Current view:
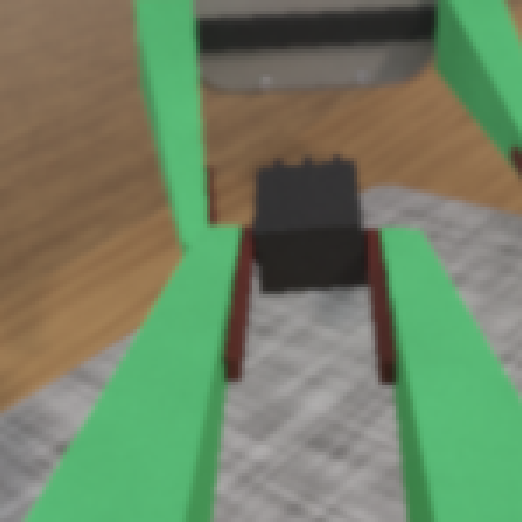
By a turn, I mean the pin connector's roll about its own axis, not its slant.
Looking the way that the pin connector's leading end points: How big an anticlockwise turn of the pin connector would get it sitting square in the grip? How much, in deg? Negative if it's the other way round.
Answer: -5
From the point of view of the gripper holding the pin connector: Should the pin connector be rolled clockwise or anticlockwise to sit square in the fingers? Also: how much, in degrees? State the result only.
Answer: Clockwise, 5°
